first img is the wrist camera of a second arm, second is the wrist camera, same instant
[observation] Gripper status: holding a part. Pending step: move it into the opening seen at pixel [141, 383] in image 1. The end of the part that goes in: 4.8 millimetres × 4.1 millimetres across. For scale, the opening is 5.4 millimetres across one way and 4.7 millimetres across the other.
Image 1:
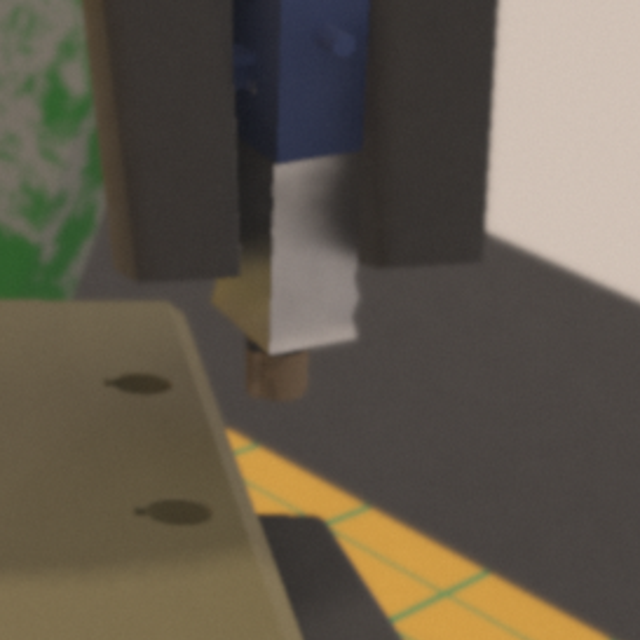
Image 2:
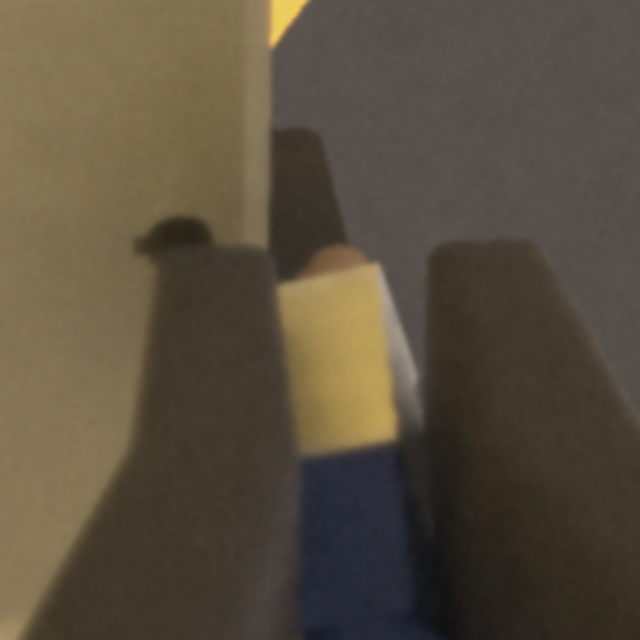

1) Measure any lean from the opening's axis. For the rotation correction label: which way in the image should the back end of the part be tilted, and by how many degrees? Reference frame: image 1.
Right, 3°
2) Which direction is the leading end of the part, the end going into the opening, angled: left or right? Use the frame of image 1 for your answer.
right
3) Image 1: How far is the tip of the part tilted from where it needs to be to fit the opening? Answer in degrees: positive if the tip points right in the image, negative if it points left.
+3°
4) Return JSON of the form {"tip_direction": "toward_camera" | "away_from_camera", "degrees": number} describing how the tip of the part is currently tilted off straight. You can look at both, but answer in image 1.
{"tip_direction": "away_from_camera", "degrees": 5}
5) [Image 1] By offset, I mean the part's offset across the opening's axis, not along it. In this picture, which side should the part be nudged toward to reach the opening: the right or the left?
It should be nudged toward the left.
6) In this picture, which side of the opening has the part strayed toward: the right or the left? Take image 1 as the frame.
It has strayed toward the right.
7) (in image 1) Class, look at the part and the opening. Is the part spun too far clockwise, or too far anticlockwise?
anticlockwise
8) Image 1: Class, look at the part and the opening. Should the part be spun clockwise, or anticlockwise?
clockwise
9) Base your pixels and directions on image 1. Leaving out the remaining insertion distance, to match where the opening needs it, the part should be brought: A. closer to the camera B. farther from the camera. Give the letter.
B
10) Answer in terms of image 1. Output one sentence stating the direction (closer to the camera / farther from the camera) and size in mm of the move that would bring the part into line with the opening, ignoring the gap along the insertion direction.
Move it 0.7 mm farther from the camera.
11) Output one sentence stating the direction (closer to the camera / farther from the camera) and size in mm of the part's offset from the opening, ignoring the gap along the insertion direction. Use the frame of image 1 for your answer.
The part is 0.7 mm closer to the camera.
